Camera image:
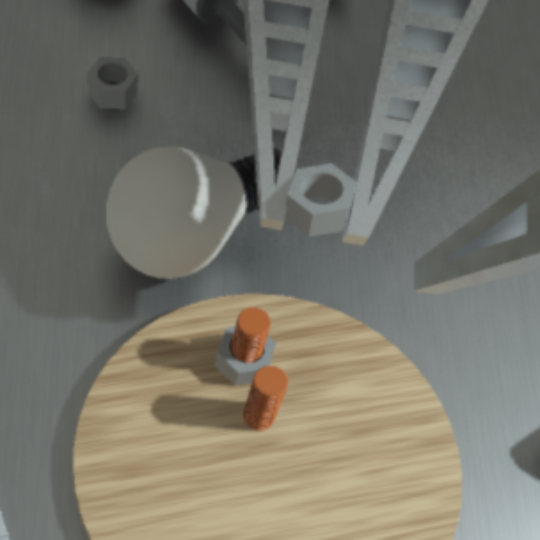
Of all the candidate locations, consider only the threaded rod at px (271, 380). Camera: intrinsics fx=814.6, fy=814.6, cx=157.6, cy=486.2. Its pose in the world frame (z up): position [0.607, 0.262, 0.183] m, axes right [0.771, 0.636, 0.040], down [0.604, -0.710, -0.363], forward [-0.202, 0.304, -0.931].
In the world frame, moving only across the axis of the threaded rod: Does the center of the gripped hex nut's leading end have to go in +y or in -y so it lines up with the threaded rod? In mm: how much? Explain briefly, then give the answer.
Move right ≈ 2.1 mm, along [0.94, 0.35, 0.00]
Move away from the camera ≈ -31.0 mm, along [-0.35, 0.94, 0.00]
y: 2.1 × 0.35 + -31.0 × 0.94 = -28.4 mm
So: 28.4 mm -y

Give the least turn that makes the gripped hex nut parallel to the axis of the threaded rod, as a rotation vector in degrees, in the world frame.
[0, 6, 0]

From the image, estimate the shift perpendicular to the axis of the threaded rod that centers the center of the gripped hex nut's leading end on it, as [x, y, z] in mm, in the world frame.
[12.7, -28.3, 0.0]

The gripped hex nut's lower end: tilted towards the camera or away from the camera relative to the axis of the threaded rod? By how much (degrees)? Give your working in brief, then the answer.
Lower end at [317, 212]
10 mm back along its center line: [324, 176]
If it were straight, that would be at [328, 179]
The difference has a component of 1.5 px away from the camera
At about 3.86 px/mm, that's 1.5 / 3.86 = 0.4 mm
Its top leans asin(0.4 / 10) = 2° that way, so its lower end points towards the camera
So: 2° towards

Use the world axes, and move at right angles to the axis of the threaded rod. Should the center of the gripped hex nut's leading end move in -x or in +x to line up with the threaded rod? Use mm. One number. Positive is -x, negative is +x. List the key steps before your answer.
Move right ≈ 2.1 mm, along [0.94, 0.35, 0.00]
Move away from the camera ≈ -31.0 mm, along [-0.35, 0.94, 0.00]
x: 2.1 × 0.94 + -31.0 × -0.35 = 12.8 mm
So: -12.8

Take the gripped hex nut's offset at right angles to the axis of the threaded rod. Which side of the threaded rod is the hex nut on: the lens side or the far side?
the far side

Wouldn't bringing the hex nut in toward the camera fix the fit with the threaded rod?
Yes

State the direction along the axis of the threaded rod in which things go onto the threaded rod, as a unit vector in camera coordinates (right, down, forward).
[-0.04, 0.36, 0.93]

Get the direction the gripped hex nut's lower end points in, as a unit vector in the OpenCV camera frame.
[0.05, 0.43, 0.90]

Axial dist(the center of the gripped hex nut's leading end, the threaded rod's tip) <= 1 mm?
no

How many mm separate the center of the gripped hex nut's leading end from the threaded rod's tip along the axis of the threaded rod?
19.7 mm

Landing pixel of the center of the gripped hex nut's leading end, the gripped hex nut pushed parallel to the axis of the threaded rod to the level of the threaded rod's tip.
[299, 268]

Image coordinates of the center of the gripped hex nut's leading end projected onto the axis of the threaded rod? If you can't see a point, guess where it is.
[287, 332]
